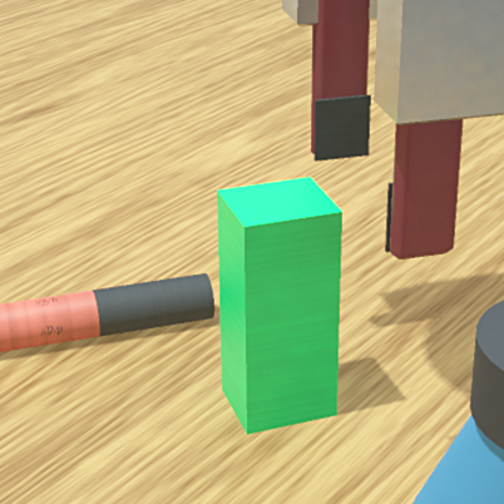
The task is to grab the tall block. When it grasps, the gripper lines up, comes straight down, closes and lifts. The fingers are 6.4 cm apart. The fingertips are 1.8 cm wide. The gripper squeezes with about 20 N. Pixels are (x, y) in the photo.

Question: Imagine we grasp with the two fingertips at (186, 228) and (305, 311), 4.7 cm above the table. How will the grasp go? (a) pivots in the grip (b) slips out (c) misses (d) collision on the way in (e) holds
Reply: e
